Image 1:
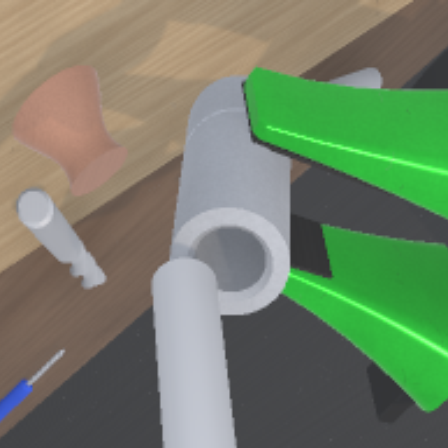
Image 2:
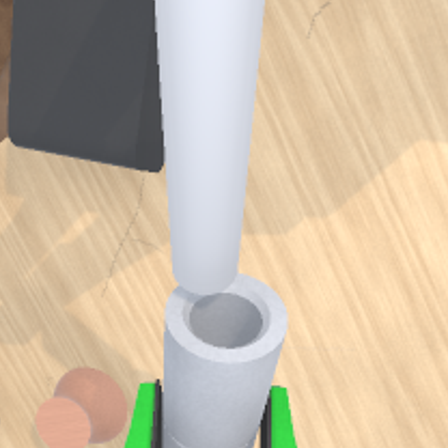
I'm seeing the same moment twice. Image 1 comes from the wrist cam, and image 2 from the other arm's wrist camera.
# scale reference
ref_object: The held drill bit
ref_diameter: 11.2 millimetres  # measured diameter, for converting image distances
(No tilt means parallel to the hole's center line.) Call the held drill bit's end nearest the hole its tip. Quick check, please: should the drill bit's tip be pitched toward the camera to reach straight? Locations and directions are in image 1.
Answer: No
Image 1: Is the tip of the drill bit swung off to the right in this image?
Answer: No.
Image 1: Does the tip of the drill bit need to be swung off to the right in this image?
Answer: Yes.
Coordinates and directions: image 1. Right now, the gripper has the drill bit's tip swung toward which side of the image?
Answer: Left
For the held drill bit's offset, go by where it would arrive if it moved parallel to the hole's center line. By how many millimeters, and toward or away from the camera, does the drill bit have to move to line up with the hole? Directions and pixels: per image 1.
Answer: 2 mm toward the camera.
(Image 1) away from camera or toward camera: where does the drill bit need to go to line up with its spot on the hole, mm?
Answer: toward camera, 2 mm
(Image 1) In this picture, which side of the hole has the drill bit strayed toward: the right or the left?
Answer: It has strayed toward the left.
